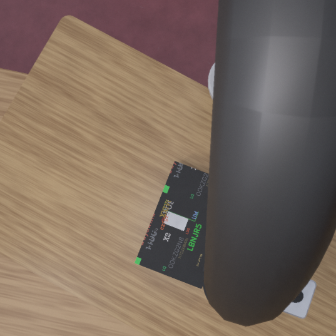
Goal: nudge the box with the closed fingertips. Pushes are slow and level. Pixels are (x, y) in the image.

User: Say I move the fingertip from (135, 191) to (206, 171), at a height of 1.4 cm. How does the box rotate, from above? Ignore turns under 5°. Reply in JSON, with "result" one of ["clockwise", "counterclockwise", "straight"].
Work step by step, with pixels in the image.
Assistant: In the image, it goes mostly right.
The center of mass is at (188, 224).
The push's line passes above the center of mass.
Pushing right, above the center of mass, turns it clockwise.
Answer: {"result": "clockwise"}
